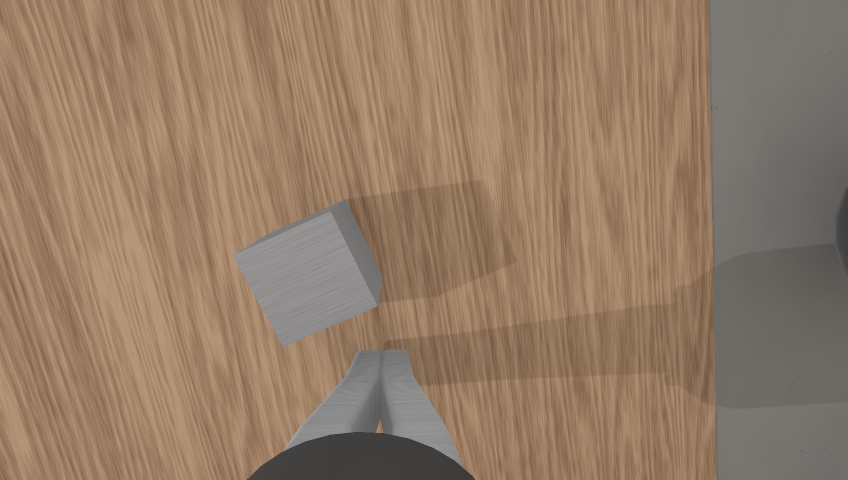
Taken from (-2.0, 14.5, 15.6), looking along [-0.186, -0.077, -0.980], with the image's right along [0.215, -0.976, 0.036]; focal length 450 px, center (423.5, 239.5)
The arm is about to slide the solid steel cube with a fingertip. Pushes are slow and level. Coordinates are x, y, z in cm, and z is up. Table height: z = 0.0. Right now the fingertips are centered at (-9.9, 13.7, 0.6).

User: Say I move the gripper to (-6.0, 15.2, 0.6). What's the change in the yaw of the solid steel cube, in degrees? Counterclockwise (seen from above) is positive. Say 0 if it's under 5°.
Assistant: 23

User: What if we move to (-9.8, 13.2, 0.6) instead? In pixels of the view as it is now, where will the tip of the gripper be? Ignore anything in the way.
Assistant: (397, 372)
